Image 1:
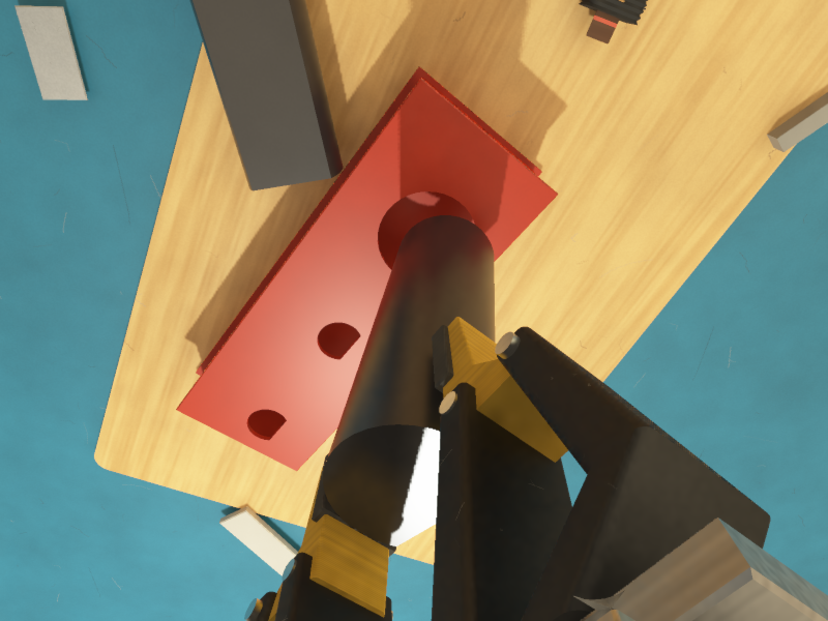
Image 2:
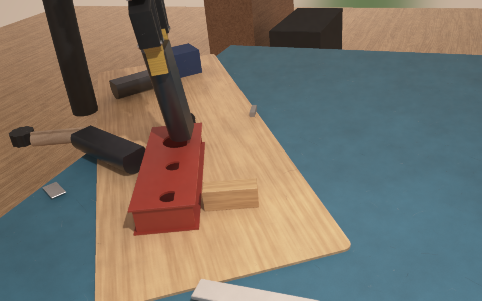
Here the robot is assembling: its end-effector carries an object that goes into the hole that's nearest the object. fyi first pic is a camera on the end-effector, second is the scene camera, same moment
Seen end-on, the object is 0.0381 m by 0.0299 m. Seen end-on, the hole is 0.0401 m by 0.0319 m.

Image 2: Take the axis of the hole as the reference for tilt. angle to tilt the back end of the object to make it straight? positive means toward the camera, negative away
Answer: -3.7°
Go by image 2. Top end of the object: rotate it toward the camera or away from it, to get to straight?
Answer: Away
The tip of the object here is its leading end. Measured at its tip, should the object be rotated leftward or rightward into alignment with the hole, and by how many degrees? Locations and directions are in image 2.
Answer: Leftward, 6.6°
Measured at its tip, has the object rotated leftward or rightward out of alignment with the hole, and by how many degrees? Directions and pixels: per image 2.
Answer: Rightward, 6.6°
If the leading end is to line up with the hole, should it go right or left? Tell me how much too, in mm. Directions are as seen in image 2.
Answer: 8.8 mm left
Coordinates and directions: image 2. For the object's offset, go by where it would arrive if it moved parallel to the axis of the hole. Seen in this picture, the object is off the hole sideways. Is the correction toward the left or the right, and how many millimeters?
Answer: Toward the left, 8.8 mm
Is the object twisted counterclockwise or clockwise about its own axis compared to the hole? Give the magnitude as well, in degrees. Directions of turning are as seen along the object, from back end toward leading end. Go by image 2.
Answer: 5.6° clockwise
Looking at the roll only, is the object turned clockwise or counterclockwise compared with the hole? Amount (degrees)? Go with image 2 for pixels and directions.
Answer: 5.6° clockwise
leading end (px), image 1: (445, 260)
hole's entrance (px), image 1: (427, 239)
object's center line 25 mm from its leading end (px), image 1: (441, 291)
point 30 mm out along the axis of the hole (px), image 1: (430, 273)
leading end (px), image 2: (184, 133)
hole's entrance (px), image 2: (178, 140)
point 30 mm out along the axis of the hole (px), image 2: (174, 118)
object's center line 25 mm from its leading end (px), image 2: (179, 116)
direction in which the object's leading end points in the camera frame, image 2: [0.19, 0.81, 0.56]
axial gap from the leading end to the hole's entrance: 8.8 mm
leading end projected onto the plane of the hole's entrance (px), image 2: (185, 139)
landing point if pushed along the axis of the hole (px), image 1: (444, 251)
